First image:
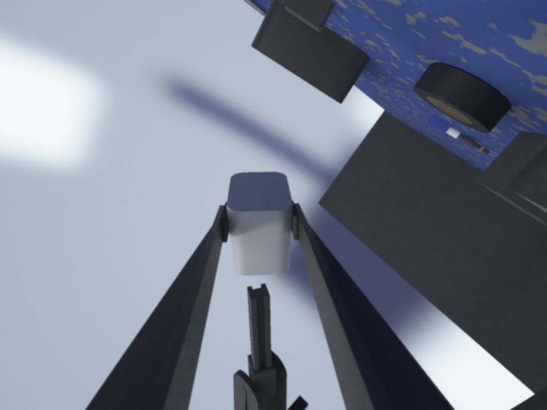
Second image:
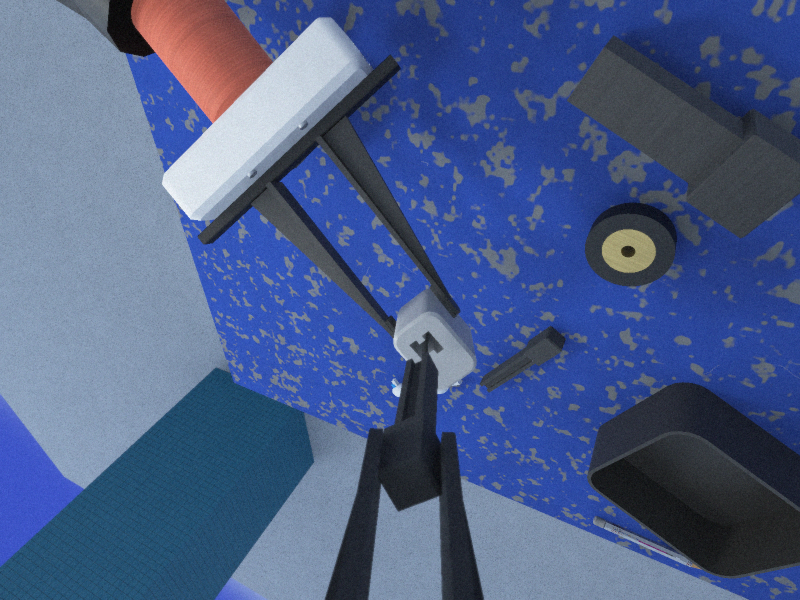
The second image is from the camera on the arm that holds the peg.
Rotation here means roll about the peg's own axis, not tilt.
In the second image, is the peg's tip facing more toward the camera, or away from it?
Away

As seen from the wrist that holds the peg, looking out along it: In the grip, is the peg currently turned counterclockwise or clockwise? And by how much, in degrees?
Counterclockwise, 29°

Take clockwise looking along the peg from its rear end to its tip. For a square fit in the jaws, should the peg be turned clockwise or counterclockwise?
Clockwise

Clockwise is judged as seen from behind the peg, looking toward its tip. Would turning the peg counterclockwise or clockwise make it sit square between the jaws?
Clockwise
